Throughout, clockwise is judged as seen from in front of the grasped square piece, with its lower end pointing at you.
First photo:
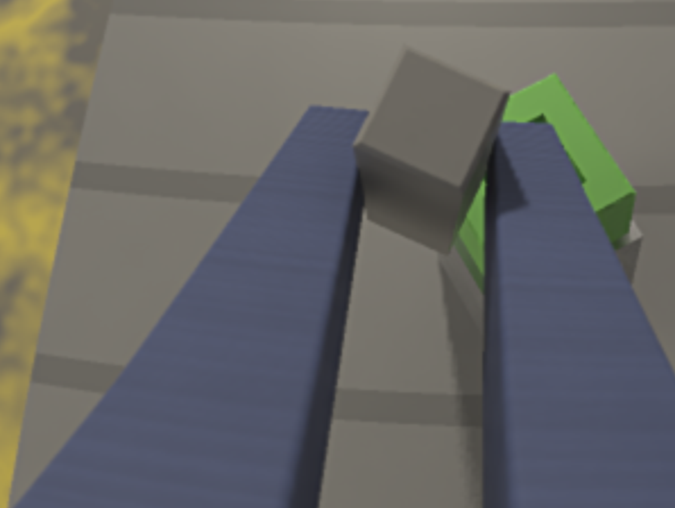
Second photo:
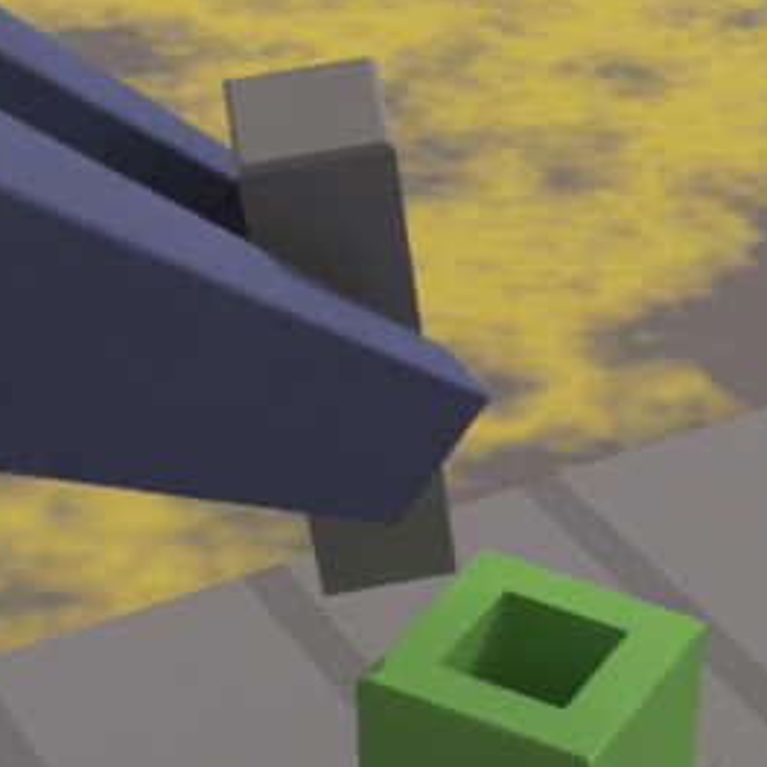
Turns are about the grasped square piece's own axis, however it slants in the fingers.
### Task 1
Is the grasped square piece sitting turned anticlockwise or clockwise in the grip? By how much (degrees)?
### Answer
Anticlockwise, 20.4°
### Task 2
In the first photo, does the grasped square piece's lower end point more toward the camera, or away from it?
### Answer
Away
